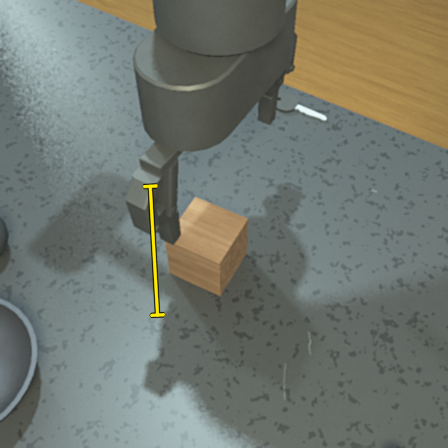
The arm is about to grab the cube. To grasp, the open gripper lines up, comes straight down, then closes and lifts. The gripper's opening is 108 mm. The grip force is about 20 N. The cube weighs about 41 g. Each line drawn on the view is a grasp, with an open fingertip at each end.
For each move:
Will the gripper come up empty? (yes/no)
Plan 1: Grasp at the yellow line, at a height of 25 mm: yes
